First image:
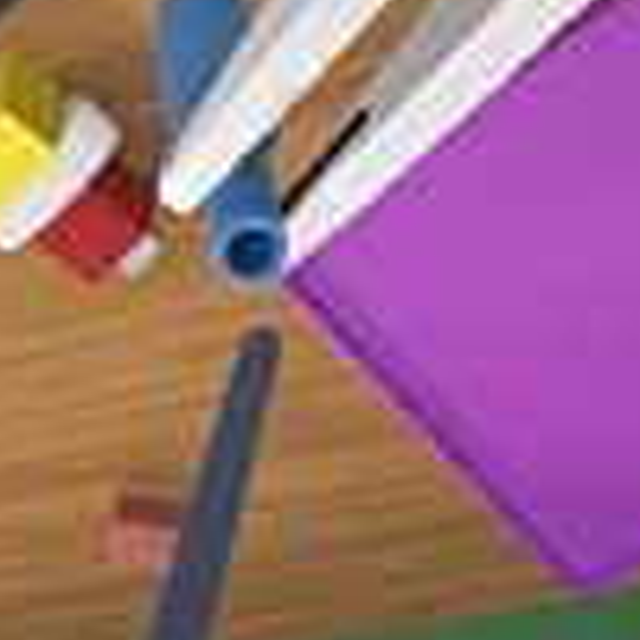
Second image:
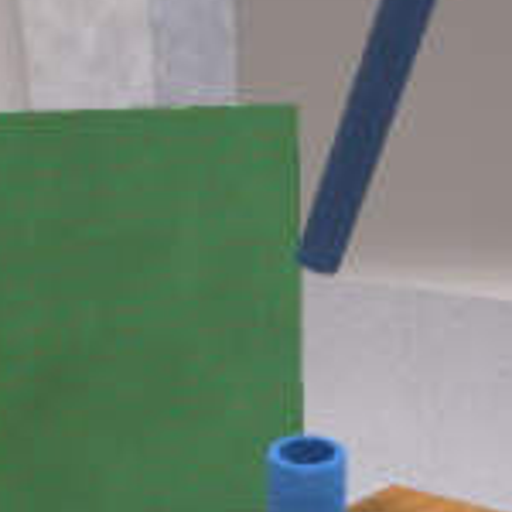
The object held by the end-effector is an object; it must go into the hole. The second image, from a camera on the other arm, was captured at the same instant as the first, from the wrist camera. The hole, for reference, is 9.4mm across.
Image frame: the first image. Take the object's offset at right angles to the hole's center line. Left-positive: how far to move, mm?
-1.6 mm
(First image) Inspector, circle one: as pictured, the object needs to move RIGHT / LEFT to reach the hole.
Right
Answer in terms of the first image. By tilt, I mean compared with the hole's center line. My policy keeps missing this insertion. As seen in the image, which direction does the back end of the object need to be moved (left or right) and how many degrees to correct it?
Right, 8 degrees
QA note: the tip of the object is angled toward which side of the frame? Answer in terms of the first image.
Right
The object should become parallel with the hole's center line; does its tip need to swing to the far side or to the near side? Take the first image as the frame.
Near side
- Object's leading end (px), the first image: [261, 347]
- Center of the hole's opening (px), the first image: [251, 253]
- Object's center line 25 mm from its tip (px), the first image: [247, 395]
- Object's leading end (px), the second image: [316, 264]
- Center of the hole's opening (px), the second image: [307, 451]
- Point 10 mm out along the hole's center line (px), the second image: [307, 393]
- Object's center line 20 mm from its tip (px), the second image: [363, 129]
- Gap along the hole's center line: 30.1 mm
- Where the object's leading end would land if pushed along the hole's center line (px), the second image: [315, 448]
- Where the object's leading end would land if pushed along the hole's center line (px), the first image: [242, 253]
